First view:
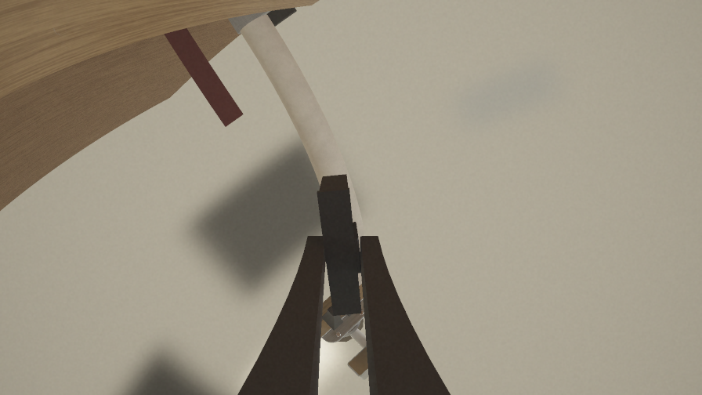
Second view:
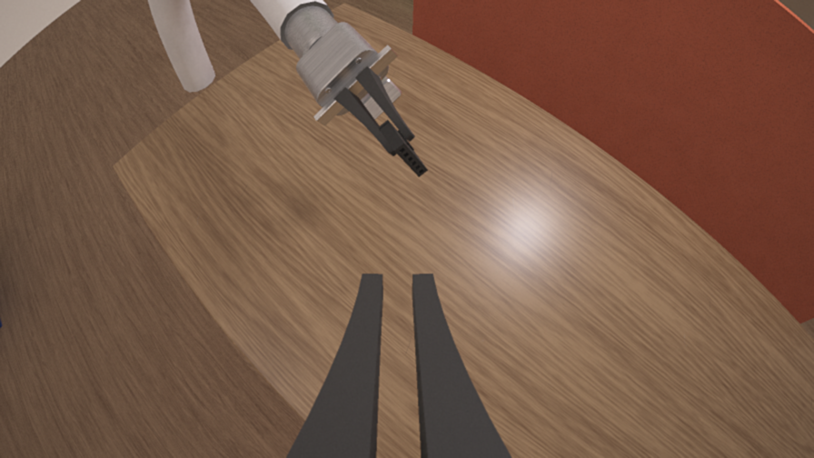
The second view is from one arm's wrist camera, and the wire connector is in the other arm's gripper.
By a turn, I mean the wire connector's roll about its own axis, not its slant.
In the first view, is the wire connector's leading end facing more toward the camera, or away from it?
away

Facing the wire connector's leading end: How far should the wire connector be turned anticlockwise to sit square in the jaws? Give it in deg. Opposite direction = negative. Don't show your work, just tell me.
6

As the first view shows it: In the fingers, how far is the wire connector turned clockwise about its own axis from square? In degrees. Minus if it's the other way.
-6

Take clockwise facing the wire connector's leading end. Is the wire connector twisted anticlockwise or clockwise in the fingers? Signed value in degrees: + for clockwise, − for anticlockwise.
6
